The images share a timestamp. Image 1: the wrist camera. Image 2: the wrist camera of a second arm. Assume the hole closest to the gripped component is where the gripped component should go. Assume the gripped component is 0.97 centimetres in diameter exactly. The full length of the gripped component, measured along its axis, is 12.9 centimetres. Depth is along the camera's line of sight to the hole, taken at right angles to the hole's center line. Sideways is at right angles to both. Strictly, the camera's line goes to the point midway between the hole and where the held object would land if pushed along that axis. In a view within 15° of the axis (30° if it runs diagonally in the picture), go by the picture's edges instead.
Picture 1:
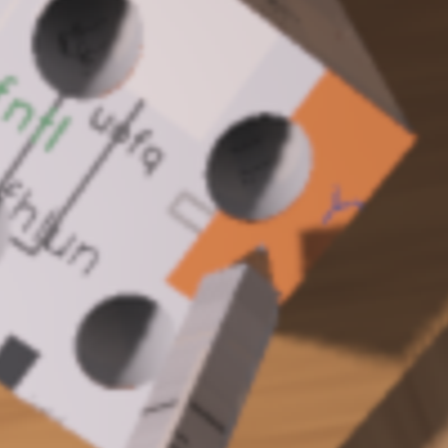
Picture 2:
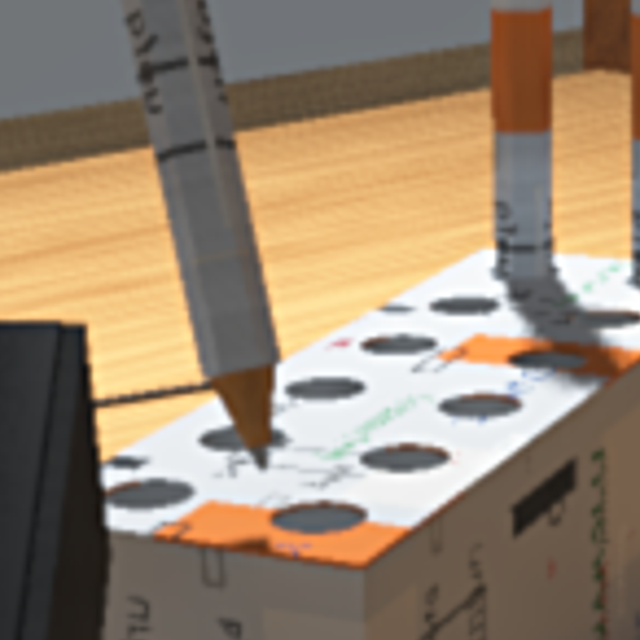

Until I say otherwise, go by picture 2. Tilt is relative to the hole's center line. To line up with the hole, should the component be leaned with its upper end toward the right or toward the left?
Its upper end should be leaned toward the right.
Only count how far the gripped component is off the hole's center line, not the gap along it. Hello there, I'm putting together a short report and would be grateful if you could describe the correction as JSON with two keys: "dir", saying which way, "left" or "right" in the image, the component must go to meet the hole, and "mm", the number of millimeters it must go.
{"dir": "right", "mm": 6}
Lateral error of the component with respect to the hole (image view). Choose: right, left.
Left
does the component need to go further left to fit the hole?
no
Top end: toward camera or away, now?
away
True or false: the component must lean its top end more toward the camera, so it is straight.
True
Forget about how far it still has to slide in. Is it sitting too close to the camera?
Yes
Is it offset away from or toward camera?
Toward
